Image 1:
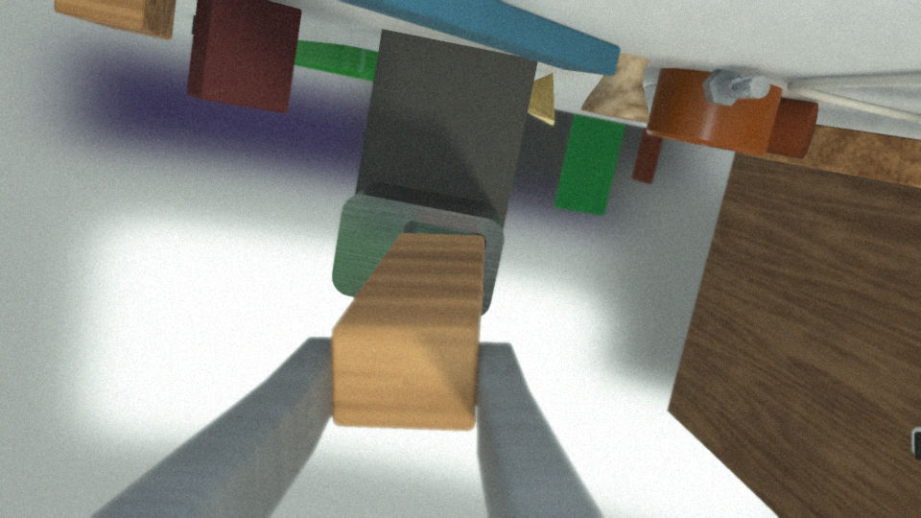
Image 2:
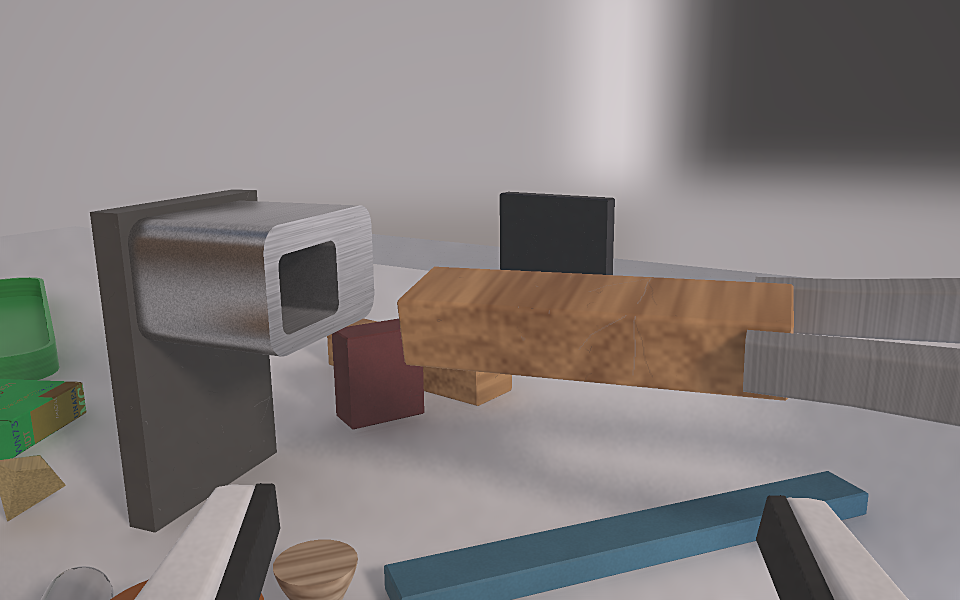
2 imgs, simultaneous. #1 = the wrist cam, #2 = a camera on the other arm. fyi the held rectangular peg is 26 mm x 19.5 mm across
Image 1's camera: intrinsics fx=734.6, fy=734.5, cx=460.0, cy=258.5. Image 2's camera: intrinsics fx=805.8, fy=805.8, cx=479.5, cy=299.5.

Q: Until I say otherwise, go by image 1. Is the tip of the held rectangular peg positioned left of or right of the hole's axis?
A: Right
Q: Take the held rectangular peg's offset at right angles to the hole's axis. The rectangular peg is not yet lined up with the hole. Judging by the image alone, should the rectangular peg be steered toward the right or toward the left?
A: Toward the left
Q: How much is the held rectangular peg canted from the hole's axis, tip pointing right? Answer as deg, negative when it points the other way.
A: 2
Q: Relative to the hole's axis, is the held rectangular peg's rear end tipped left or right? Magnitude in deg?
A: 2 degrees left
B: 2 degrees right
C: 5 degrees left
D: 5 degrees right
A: A
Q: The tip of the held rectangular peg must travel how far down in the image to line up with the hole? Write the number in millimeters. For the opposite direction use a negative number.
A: 5.1
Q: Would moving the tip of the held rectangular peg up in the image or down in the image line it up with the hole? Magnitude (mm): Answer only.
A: Down, 5.1 mm
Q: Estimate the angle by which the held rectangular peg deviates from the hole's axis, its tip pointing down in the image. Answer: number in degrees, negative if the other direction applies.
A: 0
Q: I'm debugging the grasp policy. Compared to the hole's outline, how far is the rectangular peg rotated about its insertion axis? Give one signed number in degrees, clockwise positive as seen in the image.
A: -10°
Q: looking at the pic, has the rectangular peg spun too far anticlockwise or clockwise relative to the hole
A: anticlockwise
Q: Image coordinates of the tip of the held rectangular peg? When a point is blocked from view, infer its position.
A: (441, 265)
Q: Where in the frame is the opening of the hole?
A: (440, 258)
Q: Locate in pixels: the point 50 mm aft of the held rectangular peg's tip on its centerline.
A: (426, 309)
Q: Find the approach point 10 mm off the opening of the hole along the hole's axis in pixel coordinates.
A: (439, 264)
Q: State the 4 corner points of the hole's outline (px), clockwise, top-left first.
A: (405, 219), (487, 235), (475, 297), (394, 282)
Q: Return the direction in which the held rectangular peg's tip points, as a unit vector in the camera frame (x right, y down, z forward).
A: [0.04, -0.20, 0.98]
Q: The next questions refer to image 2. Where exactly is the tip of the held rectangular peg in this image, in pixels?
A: (419, 314)
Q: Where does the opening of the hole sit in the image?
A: (310, 286)
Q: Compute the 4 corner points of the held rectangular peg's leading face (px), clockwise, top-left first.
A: (396, 301), (433, 267), (439, 325), (404, 363)
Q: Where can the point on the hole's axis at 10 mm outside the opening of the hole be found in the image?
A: (340, 288)
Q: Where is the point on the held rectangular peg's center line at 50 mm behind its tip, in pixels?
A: (596, 326)
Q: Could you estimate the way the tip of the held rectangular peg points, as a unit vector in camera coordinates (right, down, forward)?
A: [-0.94, -0.06, 0.34]
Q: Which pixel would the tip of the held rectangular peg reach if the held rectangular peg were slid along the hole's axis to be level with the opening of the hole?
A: (310, 303)
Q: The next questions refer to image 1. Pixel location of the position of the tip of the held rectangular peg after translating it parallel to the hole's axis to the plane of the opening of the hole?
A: (444, 244)
